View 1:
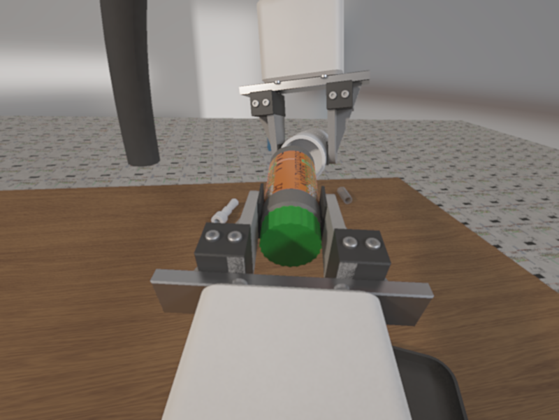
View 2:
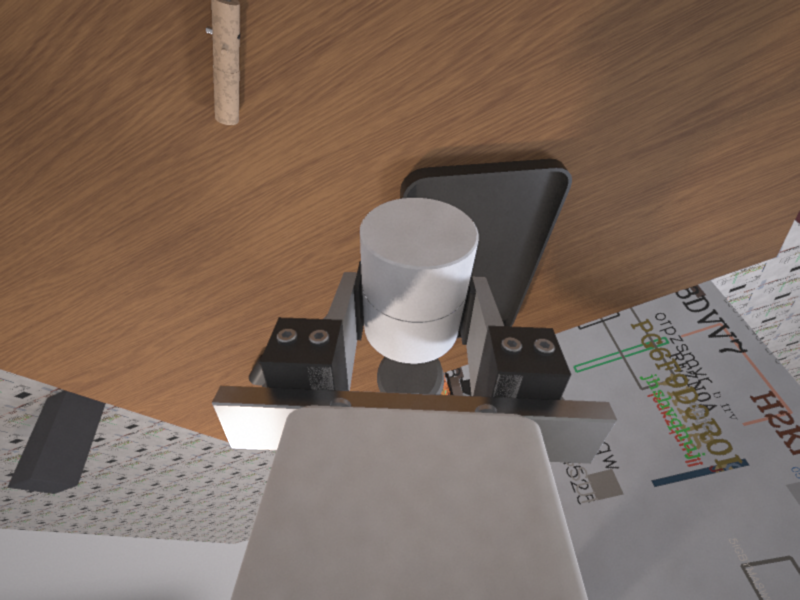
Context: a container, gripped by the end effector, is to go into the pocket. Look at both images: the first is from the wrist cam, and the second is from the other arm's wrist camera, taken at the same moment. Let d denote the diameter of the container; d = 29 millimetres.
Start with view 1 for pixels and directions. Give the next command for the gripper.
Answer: Tilt the container's rear end 14 degrees left and 14 degrees up in the image, pivoting on its leading end. Move the container 3 mm down in the image. Then slide it straight in.
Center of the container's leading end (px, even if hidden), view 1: (292, 164)
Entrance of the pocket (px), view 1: (301, 159)
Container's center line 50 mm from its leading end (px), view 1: (291, 212)
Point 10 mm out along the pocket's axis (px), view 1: (298, 163)
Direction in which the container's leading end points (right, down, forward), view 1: [0.05, -0.62, 0.79]
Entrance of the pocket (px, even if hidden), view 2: (411, 325)
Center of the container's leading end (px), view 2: (408, 373)
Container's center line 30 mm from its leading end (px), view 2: (418, 391)
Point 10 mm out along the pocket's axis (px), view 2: (409, 341)
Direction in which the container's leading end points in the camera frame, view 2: [-0.19, -0.47, -0.86]
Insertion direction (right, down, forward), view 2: [0.03, -0.69, -0.72]
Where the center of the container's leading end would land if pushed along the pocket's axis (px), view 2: (412, 331)
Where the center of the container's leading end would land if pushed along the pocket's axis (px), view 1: (301, 155)

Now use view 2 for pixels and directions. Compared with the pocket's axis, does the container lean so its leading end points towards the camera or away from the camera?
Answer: Towards

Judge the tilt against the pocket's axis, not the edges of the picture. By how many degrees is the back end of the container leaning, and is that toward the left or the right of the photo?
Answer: 12°, toward the right.

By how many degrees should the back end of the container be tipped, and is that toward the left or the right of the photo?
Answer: 12°, toward the left.
